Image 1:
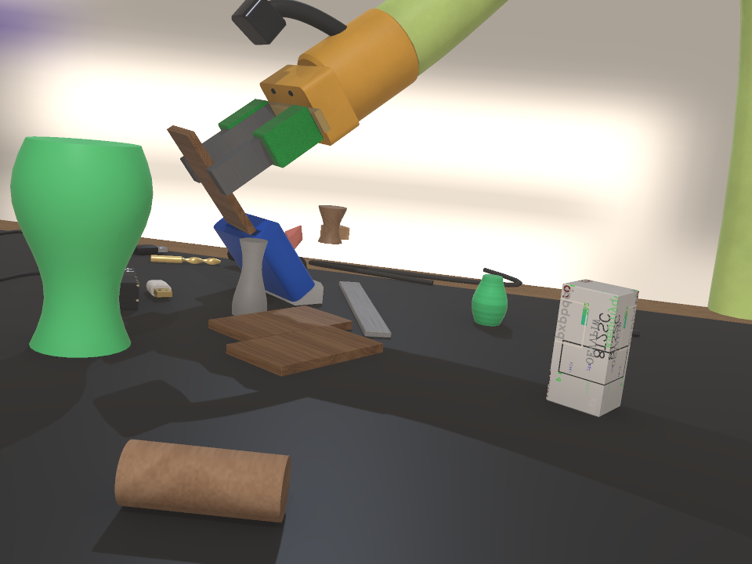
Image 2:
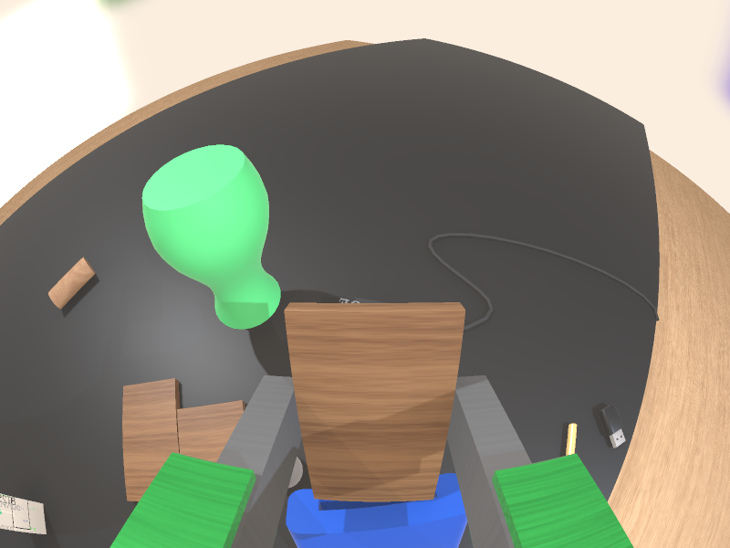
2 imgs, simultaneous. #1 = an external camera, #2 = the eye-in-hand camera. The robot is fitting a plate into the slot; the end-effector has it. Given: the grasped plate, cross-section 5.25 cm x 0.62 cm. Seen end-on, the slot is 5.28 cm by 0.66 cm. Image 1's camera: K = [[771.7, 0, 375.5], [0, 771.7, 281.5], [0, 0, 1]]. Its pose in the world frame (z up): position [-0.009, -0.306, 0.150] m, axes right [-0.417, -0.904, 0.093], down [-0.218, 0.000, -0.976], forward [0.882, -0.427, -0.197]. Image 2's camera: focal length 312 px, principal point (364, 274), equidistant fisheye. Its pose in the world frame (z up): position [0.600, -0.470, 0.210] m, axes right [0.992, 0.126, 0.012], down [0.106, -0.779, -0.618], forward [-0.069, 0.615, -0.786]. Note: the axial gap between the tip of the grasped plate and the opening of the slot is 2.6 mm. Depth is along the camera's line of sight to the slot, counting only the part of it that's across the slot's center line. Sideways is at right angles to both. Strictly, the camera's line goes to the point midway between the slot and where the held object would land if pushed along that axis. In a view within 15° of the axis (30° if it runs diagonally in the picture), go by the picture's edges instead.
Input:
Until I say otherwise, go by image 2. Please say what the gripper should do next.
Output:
Swing the plate's rear end 2 deg left, pivoting on its tip. Roll it 7 deg counterclockwise, as seen from its rear end. Move the plate 2 mm right. Then slide it straight in.

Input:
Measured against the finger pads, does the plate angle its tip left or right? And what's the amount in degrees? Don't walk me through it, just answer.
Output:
0 deg
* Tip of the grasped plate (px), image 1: (241, 226)
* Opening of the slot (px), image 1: (242, 228)
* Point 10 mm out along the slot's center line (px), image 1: (236, 218)
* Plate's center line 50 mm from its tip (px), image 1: (209, 176)
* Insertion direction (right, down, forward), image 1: [0.40, 0.74, 0.53]
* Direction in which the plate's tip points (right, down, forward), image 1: [0.42, 0.76, 0.50]
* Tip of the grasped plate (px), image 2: (373, 496)
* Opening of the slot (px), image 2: (377, 500)
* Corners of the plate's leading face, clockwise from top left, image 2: (316, 488), (431, 489), (433, 499), (314, 499)
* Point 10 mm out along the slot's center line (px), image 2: (376, 488)
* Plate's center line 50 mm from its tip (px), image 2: (374, 418)
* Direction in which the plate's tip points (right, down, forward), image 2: [0.01, 0.97, 0.26]
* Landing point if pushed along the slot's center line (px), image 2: (374, 499)
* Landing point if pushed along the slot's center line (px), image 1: (242, 229)
